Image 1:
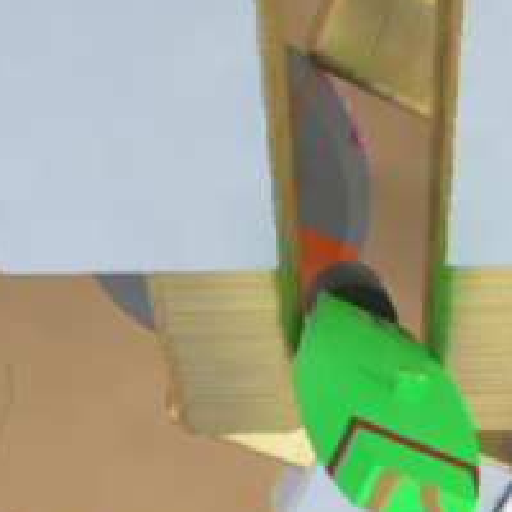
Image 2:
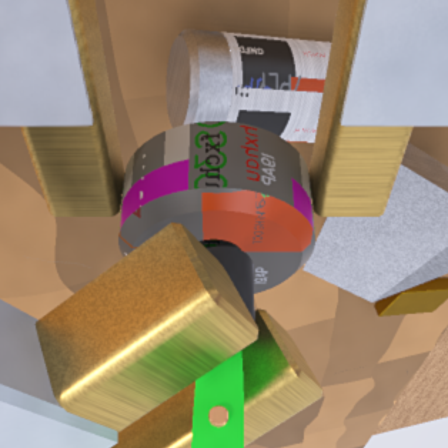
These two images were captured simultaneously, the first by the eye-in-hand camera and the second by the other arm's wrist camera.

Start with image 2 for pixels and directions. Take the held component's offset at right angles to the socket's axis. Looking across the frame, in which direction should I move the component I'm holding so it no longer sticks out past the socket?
To the left.
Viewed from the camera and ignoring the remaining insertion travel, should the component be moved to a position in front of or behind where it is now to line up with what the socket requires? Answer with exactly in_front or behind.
behind
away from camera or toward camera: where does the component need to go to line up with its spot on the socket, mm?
away from camera, 15 mm
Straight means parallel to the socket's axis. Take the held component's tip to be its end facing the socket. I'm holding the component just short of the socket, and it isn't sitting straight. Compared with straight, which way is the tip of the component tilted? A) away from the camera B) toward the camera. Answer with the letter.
A
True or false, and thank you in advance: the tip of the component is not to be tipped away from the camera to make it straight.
True
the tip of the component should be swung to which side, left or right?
left
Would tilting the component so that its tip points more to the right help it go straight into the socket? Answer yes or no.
no
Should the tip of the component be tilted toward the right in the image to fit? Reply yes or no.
no
